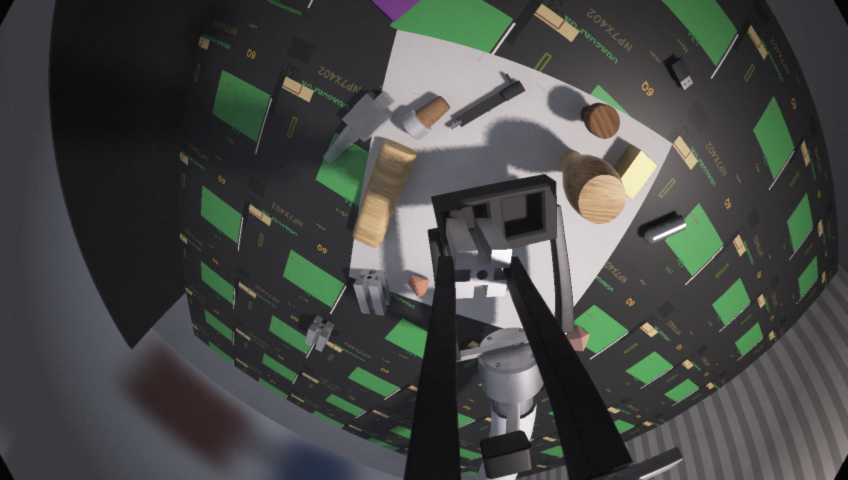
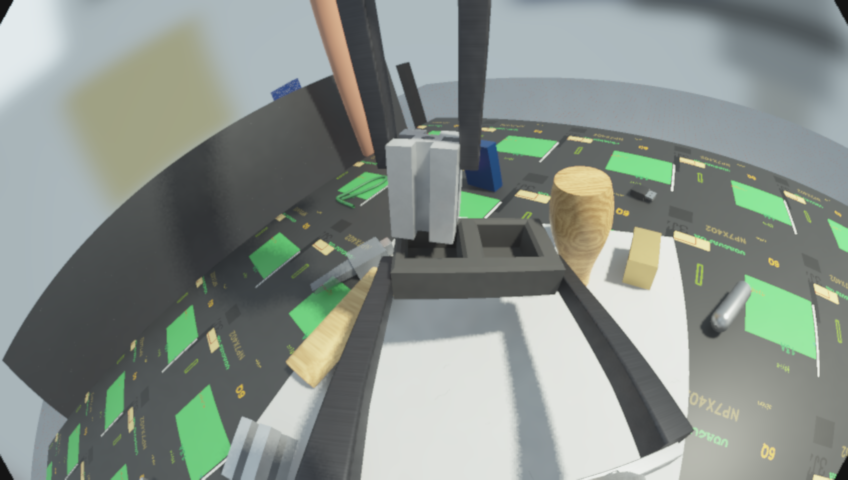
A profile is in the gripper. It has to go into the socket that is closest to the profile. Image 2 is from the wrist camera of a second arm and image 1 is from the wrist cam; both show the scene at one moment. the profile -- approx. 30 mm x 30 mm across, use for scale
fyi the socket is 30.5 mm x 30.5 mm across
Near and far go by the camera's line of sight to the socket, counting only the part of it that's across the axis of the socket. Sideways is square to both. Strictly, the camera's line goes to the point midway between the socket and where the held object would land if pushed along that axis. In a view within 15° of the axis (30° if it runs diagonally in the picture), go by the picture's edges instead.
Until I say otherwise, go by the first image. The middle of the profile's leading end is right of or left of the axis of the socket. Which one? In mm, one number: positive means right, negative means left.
-3.4
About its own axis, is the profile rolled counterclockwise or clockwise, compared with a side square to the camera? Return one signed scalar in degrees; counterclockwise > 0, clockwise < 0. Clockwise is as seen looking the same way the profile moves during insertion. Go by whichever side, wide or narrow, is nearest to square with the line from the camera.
-23.7
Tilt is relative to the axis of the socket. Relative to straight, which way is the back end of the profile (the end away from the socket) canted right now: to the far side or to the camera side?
Camera side
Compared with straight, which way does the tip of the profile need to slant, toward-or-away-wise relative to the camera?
Toward the camera
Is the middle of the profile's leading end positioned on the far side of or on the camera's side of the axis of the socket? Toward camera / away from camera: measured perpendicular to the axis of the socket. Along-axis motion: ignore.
far side
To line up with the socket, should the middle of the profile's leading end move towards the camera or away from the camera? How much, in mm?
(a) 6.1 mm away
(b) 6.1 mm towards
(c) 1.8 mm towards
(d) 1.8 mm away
c
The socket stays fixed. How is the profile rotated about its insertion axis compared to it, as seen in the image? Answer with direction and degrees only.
clockwise 12.1 degrees
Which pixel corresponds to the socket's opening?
(468, 228)
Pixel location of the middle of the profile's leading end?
(467, 239)
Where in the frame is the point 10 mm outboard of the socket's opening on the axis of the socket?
(471, 234)
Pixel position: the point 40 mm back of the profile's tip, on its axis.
(480, 269)
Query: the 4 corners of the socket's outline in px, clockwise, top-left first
(443, 213), (486, 204), (491, 242), (451, 250)
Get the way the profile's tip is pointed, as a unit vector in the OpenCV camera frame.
[-0.04, -0.43, 0.90]
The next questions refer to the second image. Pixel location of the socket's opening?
(433, 237)
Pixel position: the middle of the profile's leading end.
(427, 224)
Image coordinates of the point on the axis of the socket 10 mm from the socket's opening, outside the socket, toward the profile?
(433, 222)
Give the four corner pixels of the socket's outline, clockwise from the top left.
(406, 222), (458, 221), (463, 255), (403, 255)
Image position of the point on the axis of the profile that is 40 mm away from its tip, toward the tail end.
(427, 150)
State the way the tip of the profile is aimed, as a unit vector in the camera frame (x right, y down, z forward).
[0.00, 0.82, 0.57]
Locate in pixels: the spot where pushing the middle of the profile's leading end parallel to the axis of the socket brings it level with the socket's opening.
(427, 240)
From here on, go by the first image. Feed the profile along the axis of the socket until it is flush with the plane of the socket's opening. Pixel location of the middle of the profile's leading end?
(465, 232)
